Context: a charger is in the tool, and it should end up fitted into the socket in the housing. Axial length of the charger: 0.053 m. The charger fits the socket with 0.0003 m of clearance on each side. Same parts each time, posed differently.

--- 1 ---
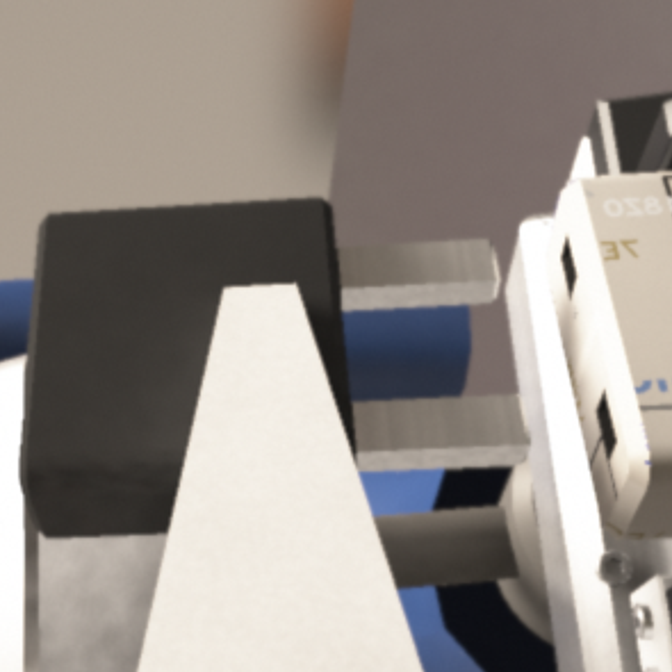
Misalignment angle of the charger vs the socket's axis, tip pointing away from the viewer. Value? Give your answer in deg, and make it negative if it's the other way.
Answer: 0

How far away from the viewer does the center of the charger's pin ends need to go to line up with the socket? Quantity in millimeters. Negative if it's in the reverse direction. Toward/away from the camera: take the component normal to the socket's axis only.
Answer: 0.0

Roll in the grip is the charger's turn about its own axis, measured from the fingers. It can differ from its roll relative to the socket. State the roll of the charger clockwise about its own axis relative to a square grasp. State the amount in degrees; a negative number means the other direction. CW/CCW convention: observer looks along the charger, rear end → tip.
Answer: 0

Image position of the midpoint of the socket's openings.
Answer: (586, 342)

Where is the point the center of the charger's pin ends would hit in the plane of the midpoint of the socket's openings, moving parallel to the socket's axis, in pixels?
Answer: (586, 342)

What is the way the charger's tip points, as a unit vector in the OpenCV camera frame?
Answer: [1.00, -0.05, -0.07]

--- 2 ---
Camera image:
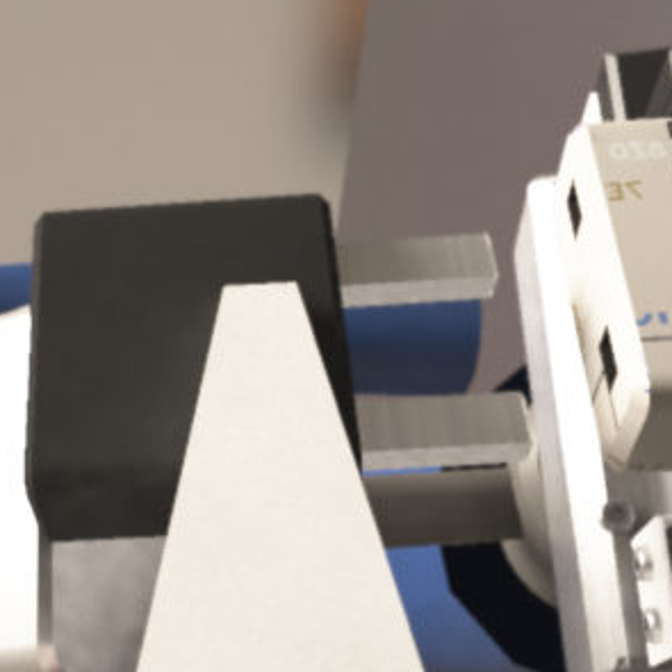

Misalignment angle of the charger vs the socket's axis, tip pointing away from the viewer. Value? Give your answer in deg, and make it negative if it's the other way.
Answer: +2

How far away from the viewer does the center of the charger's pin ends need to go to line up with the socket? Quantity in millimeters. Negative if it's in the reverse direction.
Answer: +3.5

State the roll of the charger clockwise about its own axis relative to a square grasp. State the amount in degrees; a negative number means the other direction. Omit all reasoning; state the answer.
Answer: +2

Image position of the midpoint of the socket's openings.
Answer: (590, 281)

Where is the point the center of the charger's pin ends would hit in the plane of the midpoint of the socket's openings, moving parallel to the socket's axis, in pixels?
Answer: (599, 338)

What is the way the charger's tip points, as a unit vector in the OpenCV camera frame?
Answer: [1.00, -0.06, -0.04]

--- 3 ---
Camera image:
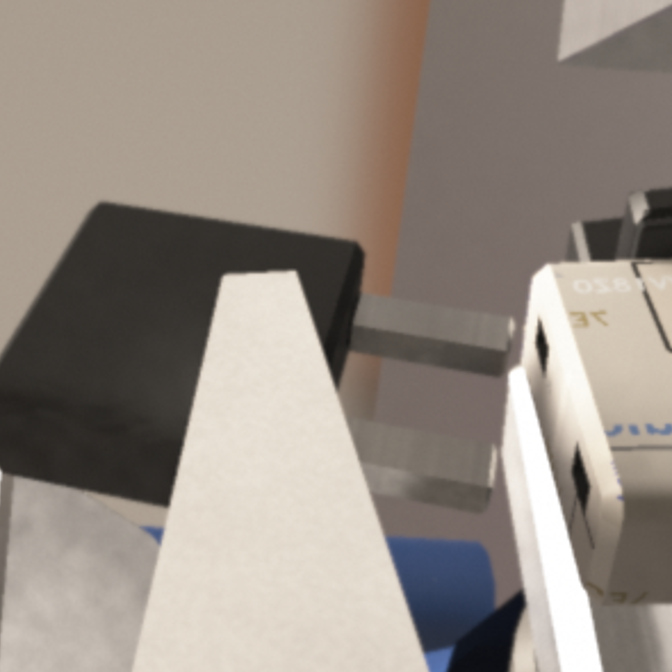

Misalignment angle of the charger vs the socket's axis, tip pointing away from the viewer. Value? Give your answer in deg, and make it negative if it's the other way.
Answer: -7

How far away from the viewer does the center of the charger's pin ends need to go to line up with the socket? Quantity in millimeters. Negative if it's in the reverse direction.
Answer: 0.0

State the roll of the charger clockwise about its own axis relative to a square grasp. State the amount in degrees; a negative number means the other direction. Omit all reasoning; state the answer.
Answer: -14

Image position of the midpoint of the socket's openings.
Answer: (559, 408)

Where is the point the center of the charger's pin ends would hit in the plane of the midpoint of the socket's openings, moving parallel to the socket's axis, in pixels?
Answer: (559, 408)

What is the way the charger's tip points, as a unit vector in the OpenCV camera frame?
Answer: [0.96, 0.19, -0.20]

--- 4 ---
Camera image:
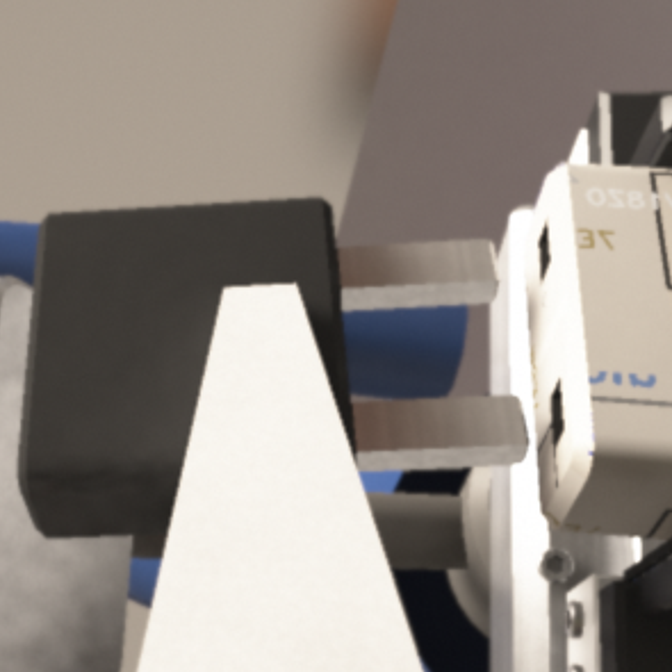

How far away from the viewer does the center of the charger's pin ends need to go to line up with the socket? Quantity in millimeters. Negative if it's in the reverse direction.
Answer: -1.9

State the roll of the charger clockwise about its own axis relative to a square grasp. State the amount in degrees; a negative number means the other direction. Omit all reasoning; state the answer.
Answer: 0

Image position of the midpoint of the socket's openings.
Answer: (550, 328)

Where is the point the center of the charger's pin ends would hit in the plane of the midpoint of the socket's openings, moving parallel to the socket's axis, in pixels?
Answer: (544, 348)

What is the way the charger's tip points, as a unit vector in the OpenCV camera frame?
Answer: [1.00, -0.05, -0.07]

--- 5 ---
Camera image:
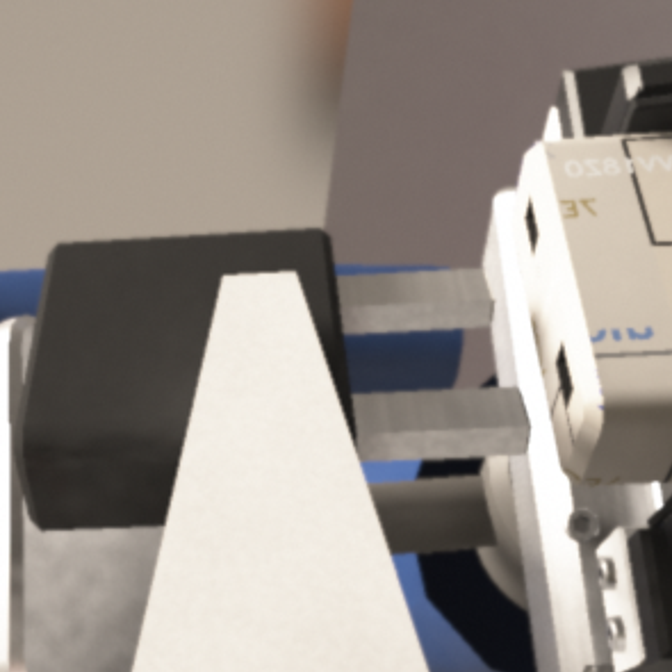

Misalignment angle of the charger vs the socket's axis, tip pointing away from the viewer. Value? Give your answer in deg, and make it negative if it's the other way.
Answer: 0

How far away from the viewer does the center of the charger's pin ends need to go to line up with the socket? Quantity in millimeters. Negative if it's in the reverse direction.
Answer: +4.2

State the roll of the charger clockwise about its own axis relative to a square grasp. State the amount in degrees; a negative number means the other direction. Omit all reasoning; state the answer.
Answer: -15

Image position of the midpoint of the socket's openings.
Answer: (547, 297)

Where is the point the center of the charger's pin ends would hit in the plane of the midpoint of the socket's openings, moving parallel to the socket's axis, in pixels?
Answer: (557, 352)

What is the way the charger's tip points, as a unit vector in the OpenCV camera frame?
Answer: [1.00, -0.05, -0.07]

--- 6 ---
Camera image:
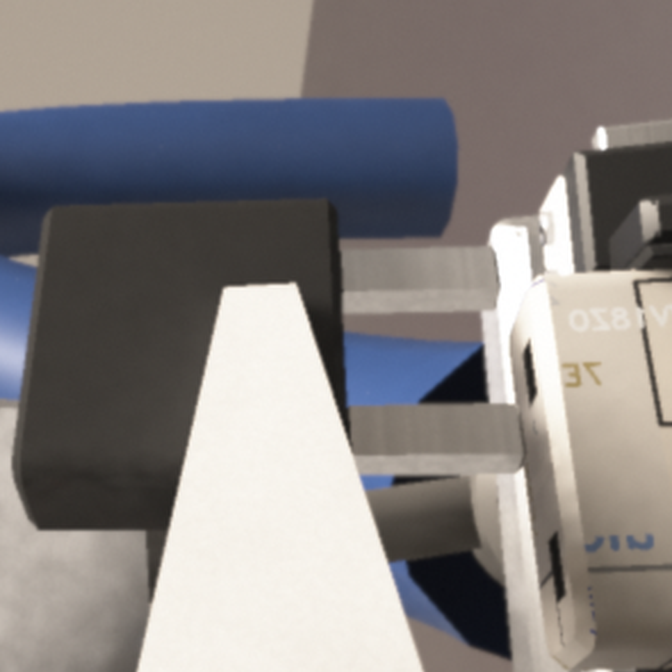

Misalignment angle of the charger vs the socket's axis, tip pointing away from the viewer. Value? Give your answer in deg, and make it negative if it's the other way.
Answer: 0

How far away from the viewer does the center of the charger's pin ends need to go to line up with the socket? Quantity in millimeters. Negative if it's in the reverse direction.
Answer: -4.7

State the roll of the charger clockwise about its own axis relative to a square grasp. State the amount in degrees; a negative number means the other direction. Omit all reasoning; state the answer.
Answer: 0

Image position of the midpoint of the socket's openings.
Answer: (543, 467)

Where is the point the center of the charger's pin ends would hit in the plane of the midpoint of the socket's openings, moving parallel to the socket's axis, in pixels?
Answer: (528, 353)

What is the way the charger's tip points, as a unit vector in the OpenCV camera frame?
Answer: [1.00, -0.01, -0.08]

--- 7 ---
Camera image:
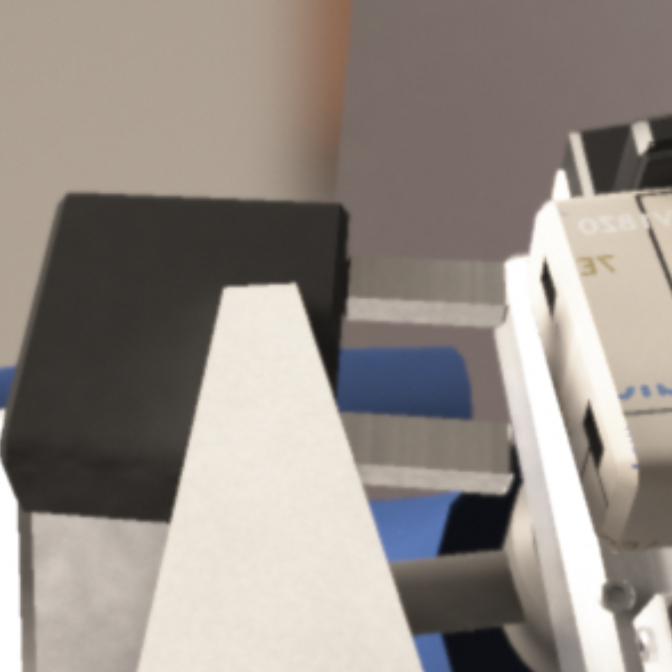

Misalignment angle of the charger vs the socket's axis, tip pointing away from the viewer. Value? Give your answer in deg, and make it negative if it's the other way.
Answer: -4

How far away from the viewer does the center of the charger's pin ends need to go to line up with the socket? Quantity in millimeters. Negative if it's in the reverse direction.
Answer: +2.5

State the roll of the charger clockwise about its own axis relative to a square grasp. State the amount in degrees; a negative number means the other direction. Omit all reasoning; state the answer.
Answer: 0

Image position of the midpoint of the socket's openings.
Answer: (569, 357)

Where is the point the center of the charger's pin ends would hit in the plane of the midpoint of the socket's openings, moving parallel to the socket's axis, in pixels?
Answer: (576, 367)

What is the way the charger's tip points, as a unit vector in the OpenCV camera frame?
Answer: [0.99, 0.07, -0.14]
